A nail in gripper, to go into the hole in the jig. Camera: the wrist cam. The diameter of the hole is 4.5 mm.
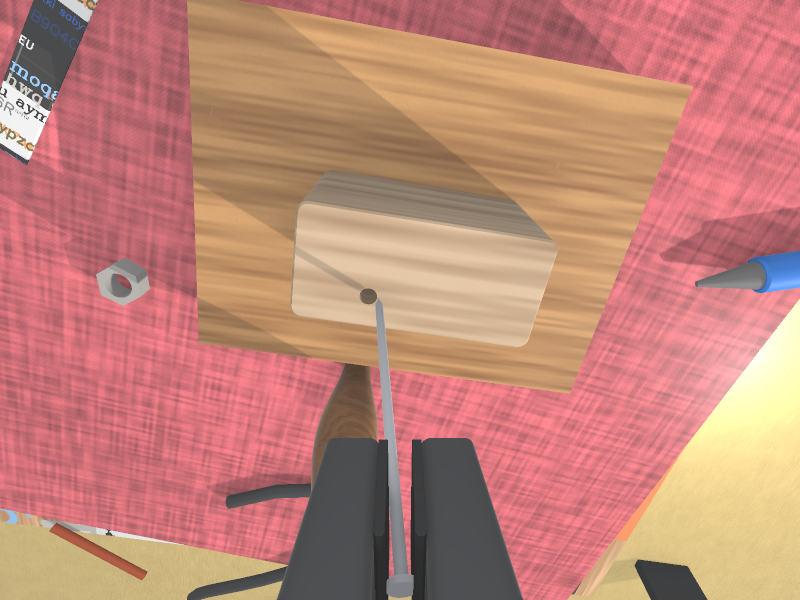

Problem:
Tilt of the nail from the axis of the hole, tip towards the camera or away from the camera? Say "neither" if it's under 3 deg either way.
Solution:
Towards
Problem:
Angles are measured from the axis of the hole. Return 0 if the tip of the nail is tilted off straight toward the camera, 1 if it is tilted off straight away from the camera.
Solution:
0
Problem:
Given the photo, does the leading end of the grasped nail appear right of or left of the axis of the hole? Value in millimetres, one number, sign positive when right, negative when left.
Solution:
+3
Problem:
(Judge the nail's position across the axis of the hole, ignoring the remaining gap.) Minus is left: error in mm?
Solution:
3 mm
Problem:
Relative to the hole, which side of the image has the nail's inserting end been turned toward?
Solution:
Left
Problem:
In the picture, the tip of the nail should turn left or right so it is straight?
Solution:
right
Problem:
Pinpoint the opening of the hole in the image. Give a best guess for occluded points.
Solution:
(368, 296)
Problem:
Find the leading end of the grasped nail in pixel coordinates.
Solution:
(378, 298)
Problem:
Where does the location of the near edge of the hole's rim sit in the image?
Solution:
(369, 288)
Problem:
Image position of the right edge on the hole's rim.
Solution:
(377, 297)
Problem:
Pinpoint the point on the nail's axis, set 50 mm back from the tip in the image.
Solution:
(392, 465)
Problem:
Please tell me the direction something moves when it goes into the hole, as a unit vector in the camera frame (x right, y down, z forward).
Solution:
[0.00, -0.43, 0.90]
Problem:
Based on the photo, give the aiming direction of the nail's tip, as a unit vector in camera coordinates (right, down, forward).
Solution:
[-0.08, -0.56, 0.83]
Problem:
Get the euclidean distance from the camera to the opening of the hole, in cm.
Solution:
11.7 cm
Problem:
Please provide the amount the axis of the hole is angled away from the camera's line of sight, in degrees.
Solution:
26 deg
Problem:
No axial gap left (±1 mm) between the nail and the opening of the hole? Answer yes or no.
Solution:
Yes
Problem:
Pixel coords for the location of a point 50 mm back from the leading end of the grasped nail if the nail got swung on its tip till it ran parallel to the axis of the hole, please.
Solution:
(365, 435)
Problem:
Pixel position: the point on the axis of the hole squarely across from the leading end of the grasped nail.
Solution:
(368, 296)
